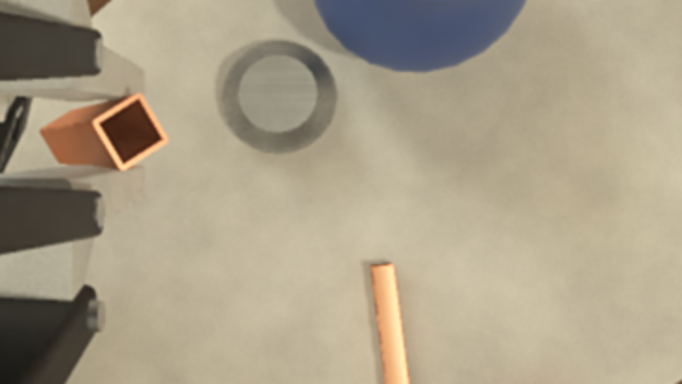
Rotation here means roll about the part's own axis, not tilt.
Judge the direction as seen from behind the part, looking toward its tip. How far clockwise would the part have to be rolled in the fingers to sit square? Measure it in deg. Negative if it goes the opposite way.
+31
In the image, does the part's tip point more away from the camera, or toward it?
Away
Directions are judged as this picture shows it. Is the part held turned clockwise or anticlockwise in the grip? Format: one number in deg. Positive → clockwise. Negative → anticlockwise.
-31
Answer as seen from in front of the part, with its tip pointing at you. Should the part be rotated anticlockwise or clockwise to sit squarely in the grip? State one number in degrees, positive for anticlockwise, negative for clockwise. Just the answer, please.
+31
